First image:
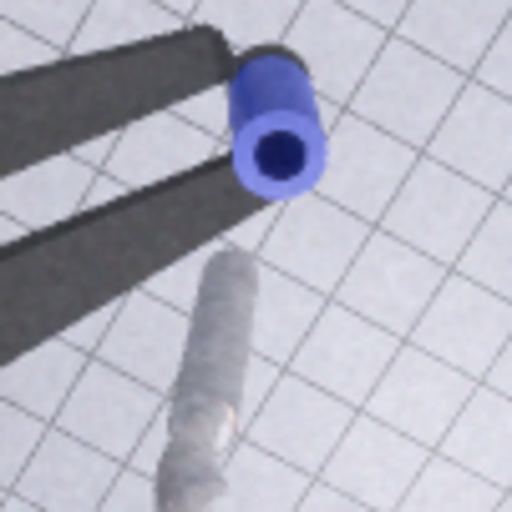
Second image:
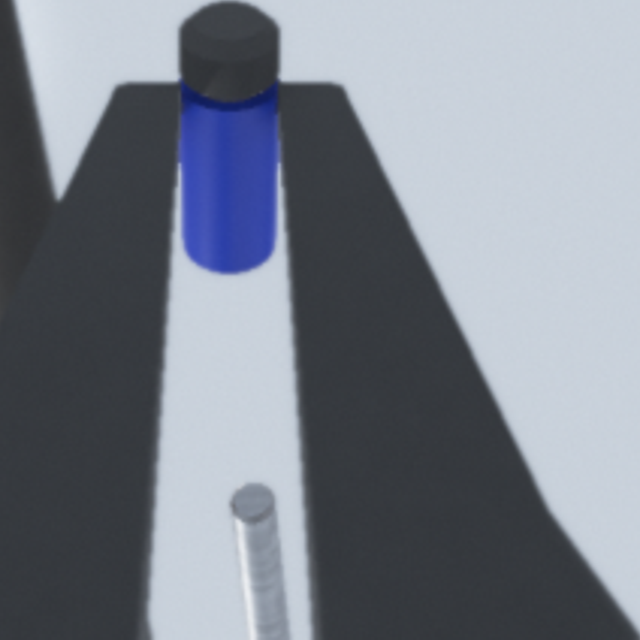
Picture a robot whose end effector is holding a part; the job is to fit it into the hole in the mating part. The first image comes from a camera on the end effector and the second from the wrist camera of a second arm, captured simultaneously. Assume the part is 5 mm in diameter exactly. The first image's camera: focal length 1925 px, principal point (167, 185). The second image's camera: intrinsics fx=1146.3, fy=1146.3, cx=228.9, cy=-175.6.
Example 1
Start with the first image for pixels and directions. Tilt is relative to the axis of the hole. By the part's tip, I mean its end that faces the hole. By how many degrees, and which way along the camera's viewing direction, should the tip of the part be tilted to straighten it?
4° toward the camera
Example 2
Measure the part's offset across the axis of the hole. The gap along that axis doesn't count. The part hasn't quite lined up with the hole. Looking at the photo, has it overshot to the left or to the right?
It has overshot to the left.
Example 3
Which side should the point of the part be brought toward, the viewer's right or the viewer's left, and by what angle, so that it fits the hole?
The viewer's left, 5°
